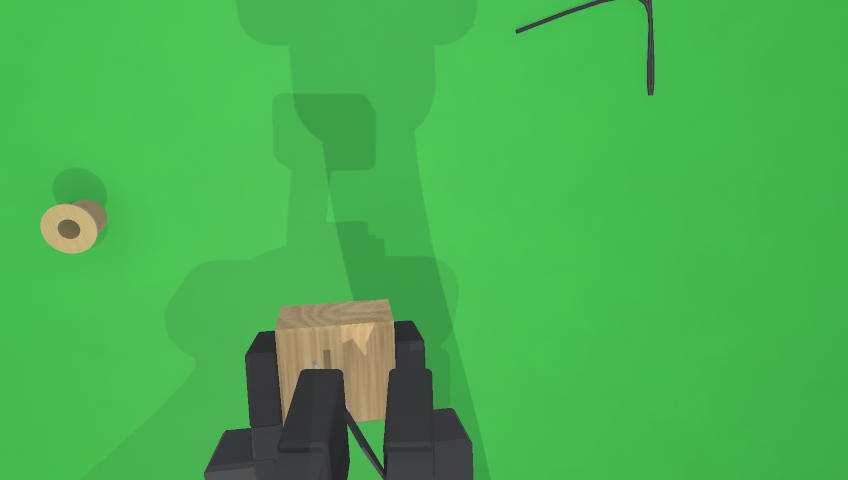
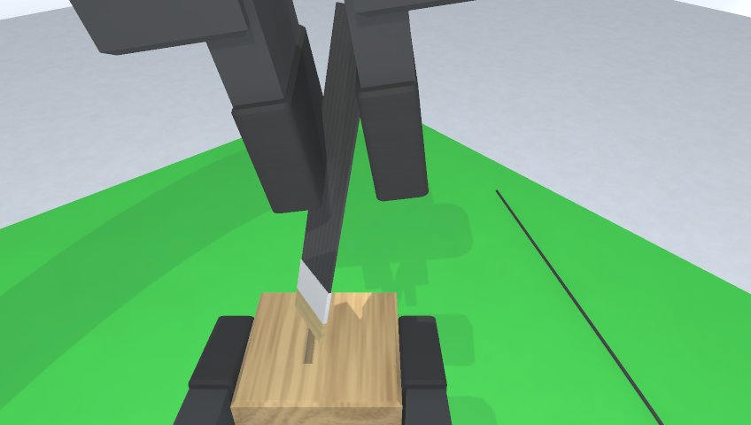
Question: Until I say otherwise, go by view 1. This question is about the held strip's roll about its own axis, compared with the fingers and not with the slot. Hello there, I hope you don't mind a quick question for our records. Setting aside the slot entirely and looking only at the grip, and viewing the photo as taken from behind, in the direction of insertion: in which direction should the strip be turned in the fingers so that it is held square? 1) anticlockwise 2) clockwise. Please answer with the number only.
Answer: 2

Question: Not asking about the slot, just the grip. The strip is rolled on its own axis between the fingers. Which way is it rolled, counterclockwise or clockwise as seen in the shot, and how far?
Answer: Counterclockwise, 33°

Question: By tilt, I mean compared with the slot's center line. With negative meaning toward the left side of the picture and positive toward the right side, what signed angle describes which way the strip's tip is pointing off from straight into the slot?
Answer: -9°

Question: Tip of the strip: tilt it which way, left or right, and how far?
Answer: 9° to the right

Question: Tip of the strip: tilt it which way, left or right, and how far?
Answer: 9° to the right

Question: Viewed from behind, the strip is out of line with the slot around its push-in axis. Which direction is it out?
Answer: Counterclockwise

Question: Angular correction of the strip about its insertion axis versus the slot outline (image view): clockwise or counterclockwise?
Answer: clockwise

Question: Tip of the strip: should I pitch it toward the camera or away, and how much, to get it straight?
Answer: Toward, 13°
